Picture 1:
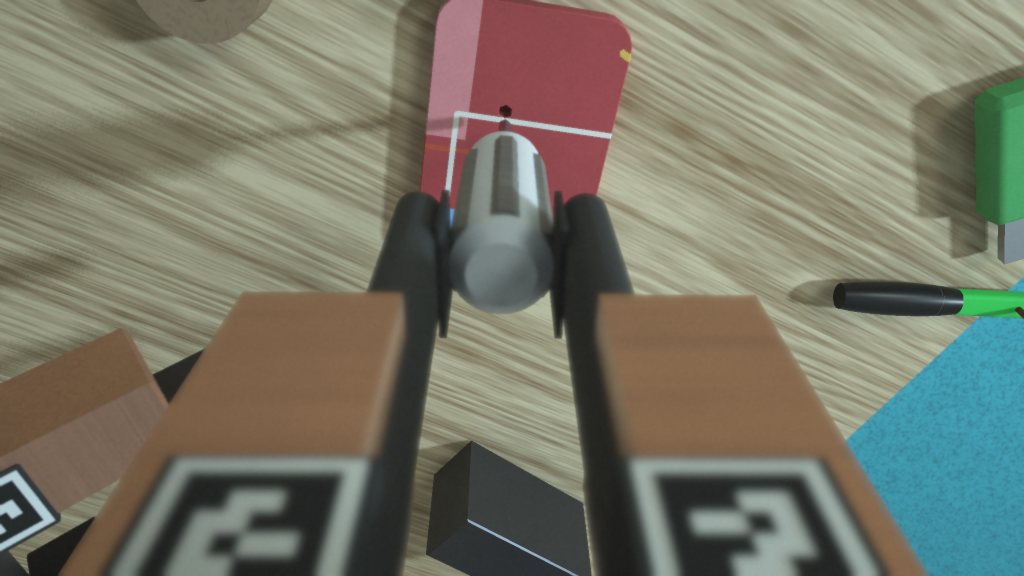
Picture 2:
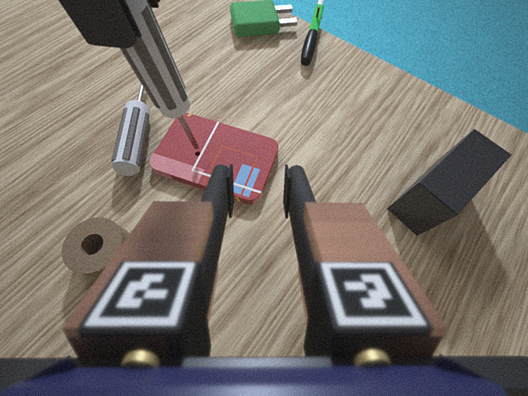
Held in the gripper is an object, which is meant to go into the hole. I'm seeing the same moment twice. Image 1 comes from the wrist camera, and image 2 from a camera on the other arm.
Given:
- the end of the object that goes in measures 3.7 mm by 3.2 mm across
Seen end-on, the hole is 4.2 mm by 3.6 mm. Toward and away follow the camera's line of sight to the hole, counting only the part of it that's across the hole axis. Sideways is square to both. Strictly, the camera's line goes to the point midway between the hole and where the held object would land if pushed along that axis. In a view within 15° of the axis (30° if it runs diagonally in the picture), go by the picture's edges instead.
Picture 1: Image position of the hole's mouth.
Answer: (505, 111)

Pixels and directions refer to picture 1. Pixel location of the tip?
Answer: (504, 125)

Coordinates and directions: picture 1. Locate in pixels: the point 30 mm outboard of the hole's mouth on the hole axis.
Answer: (505, 150)

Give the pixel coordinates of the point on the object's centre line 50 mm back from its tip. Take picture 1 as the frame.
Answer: (503, 180)

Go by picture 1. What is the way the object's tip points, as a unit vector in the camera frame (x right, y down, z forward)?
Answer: [-0.01, -0.45, 0.89]

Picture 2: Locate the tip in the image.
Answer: (196, 147)

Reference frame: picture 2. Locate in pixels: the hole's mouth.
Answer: (197, 153)

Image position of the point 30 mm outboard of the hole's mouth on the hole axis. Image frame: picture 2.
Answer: (188, 127)

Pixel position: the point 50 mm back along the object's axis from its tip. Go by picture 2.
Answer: (168, 93)

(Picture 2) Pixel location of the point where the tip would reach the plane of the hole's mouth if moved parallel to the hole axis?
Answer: (198, 154)

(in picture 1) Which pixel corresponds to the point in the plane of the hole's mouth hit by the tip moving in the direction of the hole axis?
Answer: (504, 115)

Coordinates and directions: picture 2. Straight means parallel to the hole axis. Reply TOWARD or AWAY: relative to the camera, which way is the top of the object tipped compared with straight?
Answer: AWAY

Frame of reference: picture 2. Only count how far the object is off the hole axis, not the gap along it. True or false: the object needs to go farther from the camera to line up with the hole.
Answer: True

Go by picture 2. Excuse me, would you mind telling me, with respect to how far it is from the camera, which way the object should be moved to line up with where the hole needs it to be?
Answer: Farther from the camera

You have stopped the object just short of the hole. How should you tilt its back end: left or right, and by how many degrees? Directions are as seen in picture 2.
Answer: Right, 5.5°

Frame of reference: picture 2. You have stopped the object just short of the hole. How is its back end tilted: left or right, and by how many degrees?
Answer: Left, 5.5°
